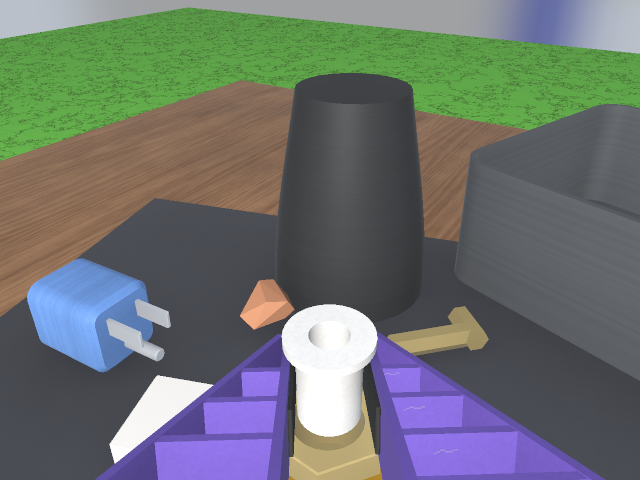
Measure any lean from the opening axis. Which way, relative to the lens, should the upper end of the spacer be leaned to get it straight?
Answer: Away from the lens

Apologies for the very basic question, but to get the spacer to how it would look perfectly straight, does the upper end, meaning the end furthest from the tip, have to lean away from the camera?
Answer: Yes

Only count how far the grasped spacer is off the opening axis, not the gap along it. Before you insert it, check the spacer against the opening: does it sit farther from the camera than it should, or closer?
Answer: Closer
